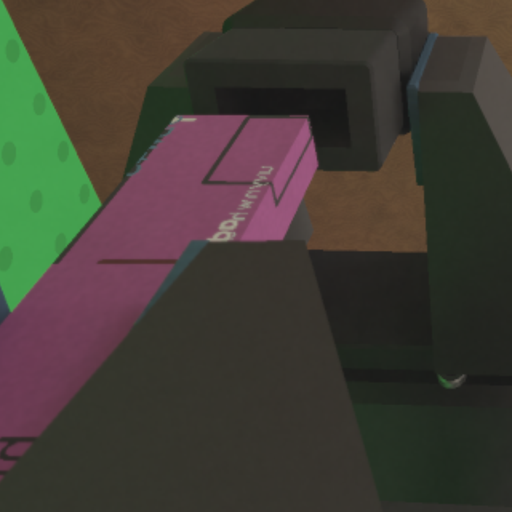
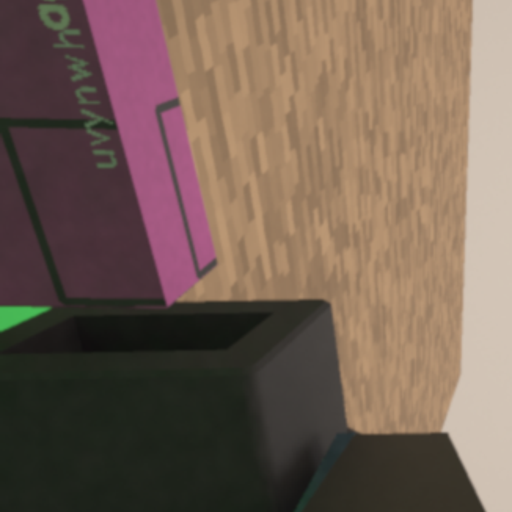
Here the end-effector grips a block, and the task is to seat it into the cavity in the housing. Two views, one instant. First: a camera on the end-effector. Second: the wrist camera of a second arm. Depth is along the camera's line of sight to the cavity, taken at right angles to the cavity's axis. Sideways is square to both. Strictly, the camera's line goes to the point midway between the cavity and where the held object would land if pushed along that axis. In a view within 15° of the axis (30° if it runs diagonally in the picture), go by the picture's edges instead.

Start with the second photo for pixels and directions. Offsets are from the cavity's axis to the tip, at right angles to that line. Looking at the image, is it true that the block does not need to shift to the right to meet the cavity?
No

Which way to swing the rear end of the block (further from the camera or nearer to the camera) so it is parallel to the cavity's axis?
Further

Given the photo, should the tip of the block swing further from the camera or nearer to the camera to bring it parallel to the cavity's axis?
Nearer

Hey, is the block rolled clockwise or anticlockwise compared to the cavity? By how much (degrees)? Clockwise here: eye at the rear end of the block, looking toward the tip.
0 degrees

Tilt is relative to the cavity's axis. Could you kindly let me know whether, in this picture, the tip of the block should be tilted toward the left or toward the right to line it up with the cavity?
The tip should be tilted toward the left.

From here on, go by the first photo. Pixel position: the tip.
(249, 139)

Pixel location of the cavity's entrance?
(283, 117)

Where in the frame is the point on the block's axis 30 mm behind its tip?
(122, 336)

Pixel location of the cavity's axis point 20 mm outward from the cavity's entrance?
(209, 200)

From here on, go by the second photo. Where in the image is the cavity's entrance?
(145, 331)

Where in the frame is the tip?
(88, 286)

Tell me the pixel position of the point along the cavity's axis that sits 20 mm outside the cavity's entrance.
(87, 67)

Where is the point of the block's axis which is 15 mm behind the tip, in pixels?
(22, 84)

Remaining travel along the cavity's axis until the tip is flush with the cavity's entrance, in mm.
4.1 mm

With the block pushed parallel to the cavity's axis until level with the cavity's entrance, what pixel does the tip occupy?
(100, 337)

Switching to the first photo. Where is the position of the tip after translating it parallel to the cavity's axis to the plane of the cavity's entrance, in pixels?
(263, 124)

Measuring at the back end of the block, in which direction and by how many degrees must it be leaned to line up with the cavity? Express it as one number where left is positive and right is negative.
+7°
